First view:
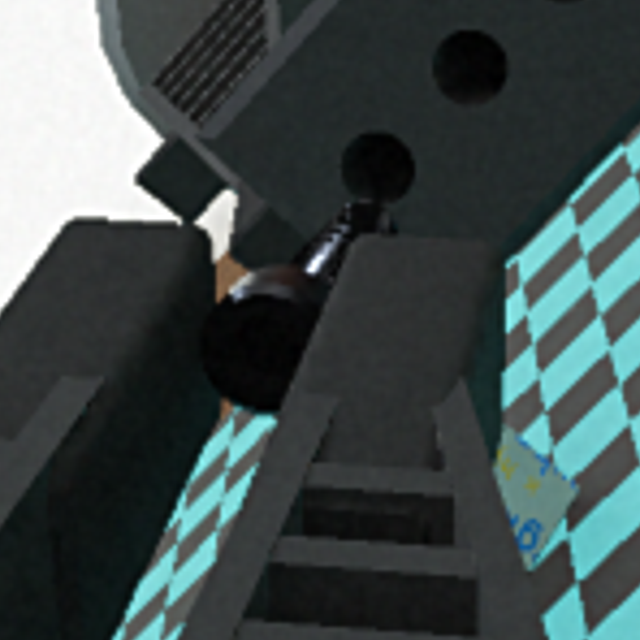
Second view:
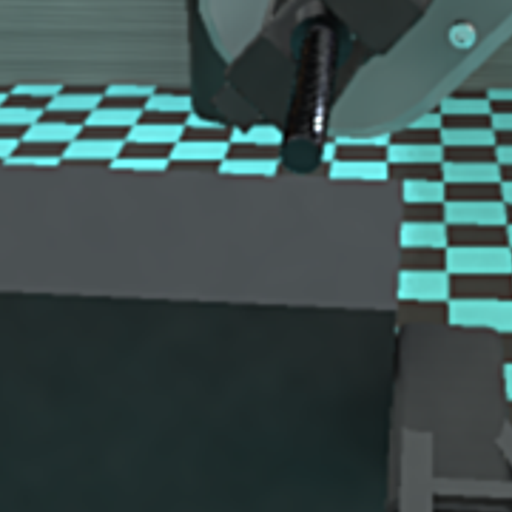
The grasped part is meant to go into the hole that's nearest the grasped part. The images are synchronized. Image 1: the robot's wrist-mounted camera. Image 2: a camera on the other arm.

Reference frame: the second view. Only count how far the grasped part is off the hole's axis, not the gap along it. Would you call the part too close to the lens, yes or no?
No

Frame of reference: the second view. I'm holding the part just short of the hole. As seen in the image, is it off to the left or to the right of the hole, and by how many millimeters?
To the left, 2.1 mm
